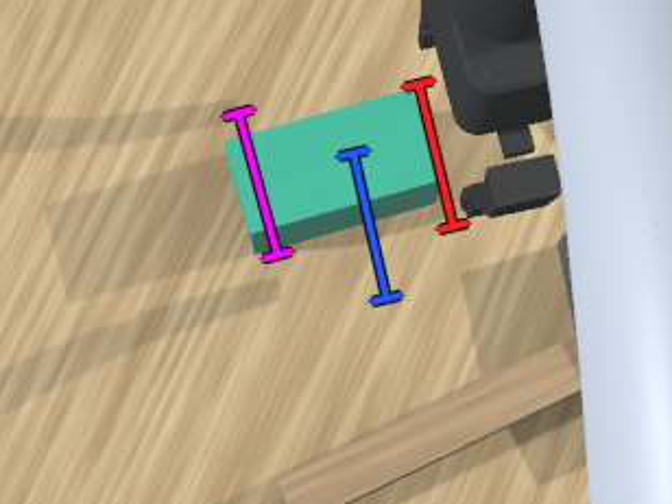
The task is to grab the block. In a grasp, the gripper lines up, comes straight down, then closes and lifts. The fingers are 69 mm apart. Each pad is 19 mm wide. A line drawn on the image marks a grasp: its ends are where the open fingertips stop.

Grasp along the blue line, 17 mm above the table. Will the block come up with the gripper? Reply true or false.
false
